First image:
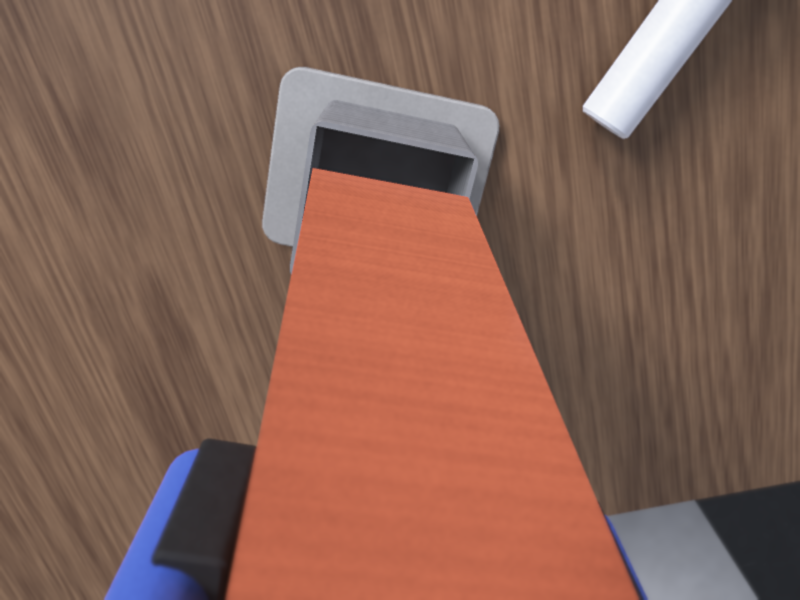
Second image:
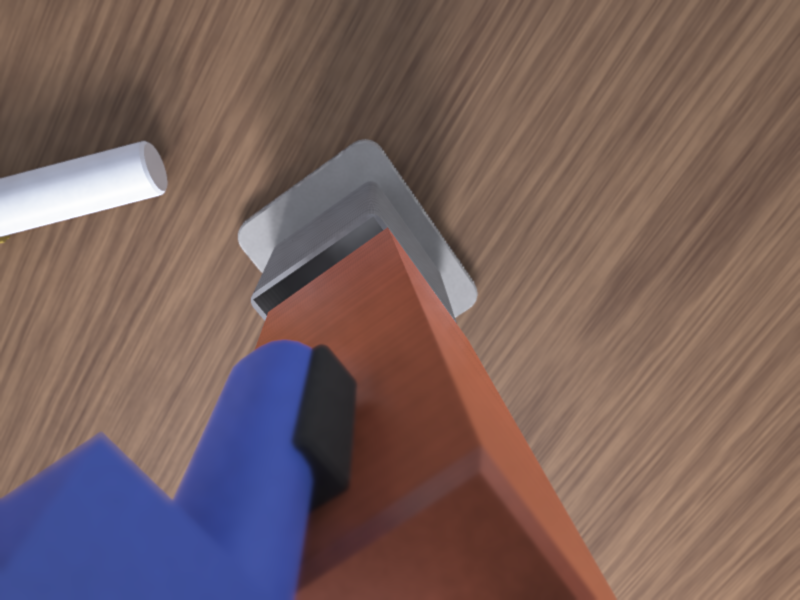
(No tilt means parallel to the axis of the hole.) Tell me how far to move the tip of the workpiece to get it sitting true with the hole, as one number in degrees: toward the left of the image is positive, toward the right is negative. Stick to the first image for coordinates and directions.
-2°
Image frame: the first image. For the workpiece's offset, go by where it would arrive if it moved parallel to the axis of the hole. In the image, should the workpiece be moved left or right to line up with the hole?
Right
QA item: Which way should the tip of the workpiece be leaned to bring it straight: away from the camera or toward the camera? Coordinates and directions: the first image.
The tip should be leaned 5° away from the camera.
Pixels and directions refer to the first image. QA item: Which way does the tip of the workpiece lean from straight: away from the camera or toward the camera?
The tip leans 5° toward the camera.
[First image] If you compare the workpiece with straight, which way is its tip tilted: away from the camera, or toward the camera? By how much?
Toward the camera, 5 degrees
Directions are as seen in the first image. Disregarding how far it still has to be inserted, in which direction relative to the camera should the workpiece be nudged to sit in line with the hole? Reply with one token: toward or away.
toward
